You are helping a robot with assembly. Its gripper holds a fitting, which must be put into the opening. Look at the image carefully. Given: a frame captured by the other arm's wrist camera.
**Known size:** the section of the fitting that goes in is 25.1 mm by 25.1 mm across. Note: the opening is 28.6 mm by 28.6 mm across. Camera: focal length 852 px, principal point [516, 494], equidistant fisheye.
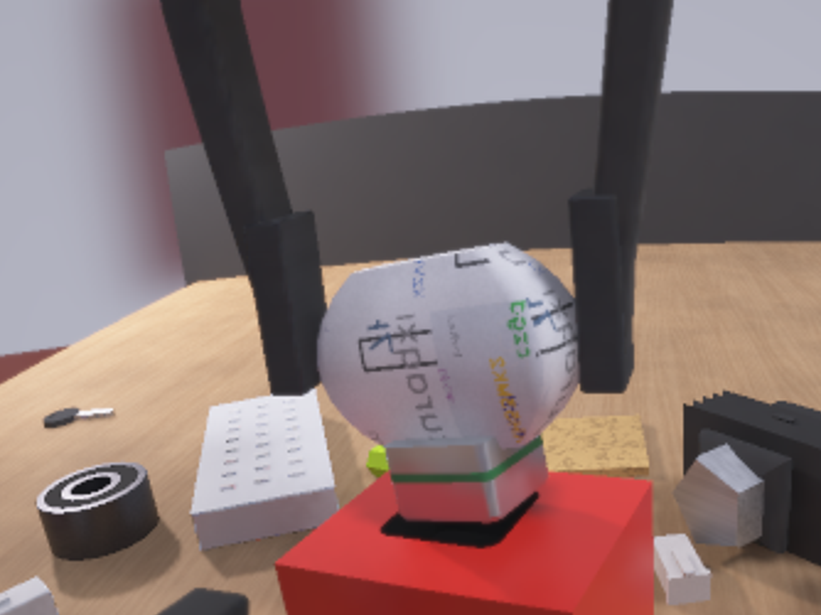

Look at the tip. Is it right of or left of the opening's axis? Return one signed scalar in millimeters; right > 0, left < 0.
3.6

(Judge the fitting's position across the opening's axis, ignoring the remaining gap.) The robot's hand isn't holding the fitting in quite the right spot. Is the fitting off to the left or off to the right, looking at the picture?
It's off to the right.

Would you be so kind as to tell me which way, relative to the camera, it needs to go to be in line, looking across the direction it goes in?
Away from the camera

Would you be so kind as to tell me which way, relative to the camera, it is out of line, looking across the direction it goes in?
Toward the camera

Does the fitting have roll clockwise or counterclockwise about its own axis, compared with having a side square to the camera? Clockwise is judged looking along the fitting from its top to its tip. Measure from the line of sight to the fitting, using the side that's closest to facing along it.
clockwise

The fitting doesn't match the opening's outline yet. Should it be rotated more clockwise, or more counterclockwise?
It should be rotated more counterclockwise.

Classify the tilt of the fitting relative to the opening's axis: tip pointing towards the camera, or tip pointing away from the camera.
towards

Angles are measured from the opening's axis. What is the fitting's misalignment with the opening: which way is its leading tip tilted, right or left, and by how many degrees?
Right, 5 degrees

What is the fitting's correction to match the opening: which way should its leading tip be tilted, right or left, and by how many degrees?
Left, 5 degrees

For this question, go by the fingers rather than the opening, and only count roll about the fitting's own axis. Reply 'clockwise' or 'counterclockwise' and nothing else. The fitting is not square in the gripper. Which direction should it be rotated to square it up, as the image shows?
counterclockwise

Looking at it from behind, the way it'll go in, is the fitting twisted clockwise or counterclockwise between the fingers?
clockwise
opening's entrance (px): [461, 511]
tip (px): [476, 499]
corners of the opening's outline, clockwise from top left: [372, 533], [433, 479], [545, 490], [494, 550]
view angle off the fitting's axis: 72°
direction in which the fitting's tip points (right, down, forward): [0.18, 0.93, 0.32]
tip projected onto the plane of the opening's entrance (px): [478, 514]
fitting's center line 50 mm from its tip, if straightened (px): [451, 268]
